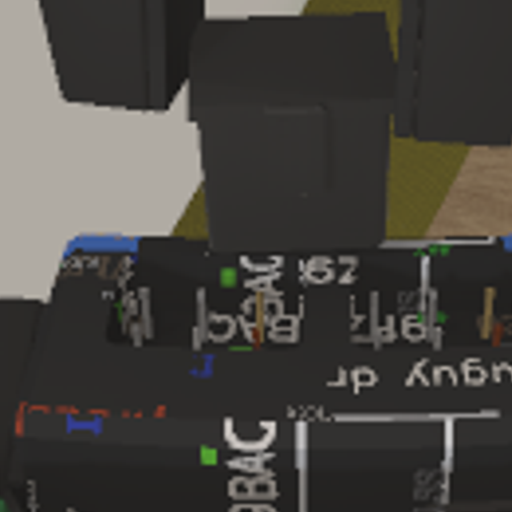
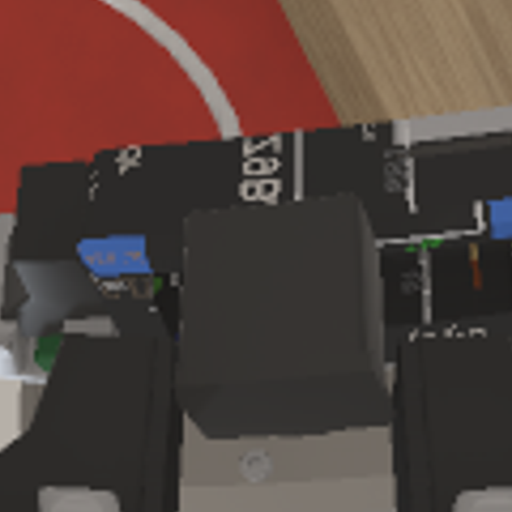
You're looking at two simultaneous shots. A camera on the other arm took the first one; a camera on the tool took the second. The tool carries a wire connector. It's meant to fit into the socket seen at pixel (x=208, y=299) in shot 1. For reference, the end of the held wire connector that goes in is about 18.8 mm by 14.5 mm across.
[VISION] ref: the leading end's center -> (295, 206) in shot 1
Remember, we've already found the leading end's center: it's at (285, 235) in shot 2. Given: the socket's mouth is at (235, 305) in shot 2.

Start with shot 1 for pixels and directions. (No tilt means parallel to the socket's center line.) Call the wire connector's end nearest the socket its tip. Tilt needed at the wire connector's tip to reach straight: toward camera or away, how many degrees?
Toward, 8.4°
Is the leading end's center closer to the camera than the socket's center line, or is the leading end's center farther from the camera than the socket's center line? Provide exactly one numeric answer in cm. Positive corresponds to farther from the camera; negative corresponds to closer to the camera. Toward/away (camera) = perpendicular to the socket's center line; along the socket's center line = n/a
1.39
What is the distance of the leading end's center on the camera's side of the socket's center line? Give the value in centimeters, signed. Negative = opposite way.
-1.39
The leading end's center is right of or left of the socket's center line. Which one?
right
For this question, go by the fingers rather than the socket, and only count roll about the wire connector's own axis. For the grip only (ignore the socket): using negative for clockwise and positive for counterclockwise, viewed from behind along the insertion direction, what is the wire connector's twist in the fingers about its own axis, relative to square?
13.0°
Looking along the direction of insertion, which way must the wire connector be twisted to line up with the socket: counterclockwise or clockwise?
clockwise
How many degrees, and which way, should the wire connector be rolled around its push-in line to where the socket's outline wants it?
3.2° clockwise.
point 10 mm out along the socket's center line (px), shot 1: (203, 220)
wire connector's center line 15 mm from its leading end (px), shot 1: (292, 100)
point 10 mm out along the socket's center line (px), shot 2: (232, 374)
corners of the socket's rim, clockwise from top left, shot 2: (142, 274), (305, 261), (324, 332), (172, 343)
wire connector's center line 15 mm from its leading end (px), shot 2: (285, 359)
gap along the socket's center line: 0.16 cm
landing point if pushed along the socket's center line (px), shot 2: (285, 224)
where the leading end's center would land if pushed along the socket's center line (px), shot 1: (295, 218)
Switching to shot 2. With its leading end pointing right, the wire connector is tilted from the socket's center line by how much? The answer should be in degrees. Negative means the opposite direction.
-1.3
